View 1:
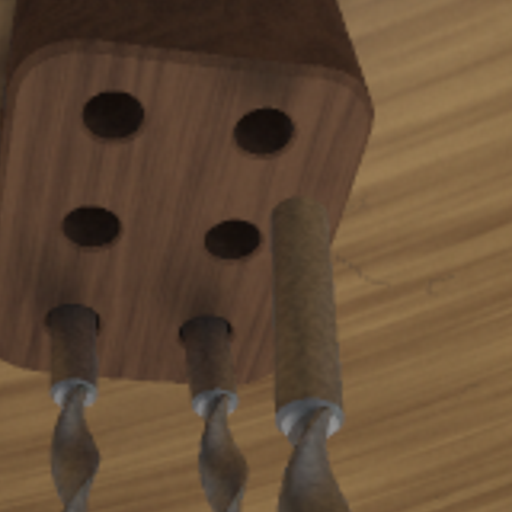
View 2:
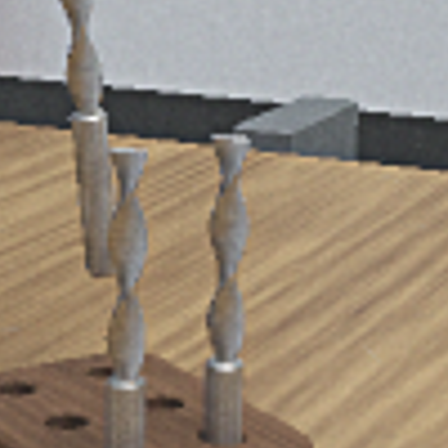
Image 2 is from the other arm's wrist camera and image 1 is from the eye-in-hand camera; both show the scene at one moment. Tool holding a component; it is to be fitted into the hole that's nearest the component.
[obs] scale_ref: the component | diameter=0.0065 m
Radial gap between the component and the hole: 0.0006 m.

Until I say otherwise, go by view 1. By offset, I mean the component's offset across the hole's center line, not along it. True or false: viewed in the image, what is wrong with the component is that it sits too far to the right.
True
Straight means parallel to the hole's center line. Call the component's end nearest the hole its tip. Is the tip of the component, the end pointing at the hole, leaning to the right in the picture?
Yes
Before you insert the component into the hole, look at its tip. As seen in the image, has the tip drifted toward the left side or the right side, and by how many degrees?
The right side, 7 degrees
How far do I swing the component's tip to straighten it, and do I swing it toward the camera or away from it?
3°, toward the camera
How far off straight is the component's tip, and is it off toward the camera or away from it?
3°, away from the camera
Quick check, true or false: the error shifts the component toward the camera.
True
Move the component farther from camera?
Yes
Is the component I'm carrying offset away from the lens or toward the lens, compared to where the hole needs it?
It's offset toward the lens.
